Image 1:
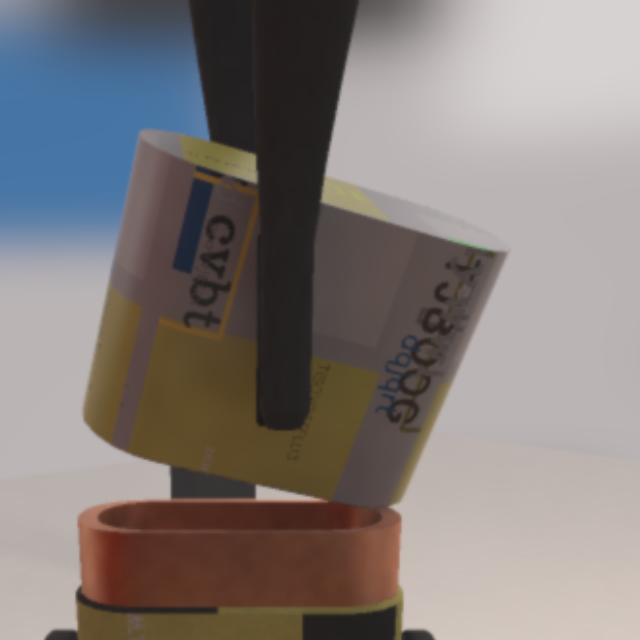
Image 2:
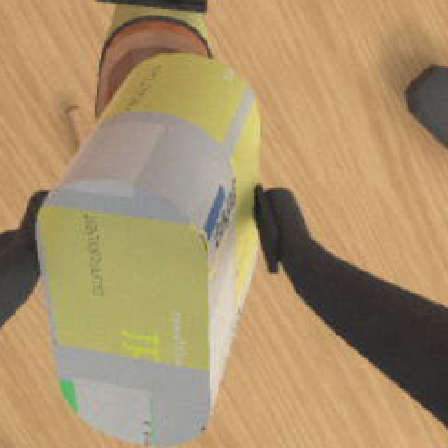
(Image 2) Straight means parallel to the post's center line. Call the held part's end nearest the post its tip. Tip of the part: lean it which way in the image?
Left

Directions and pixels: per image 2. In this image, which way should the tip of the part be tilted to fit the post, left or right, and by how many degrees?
Left, 17 degrees

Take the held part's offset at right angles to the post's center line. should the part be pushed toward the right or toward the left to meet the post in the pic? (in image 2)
toward the left

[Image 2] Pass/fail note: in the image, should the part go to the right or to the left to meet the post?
To the left

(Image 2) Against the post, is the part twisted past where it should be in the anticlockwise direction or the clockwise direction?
anticlockwise

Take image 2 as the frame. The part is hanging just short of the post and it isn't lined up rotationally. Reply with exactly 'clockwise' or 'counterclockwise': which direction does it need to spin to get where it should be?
clockwise

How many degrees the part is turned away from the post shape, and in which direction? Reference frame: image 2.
7° counterclockwise

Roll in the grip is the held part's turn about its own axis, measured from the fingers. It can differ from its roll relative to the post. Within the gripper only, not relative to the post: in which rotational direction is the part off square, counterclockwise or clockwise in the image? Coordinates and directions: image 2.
Counterclockwise

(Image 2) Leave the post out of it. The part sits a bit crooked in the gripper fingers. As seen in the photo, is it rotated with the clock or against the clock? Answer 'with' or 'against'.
against

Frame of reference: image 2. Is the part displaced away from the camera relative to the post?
Yes

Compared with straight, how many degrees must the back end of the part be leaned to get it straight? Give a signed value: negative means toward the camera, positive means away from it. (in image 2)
-14°
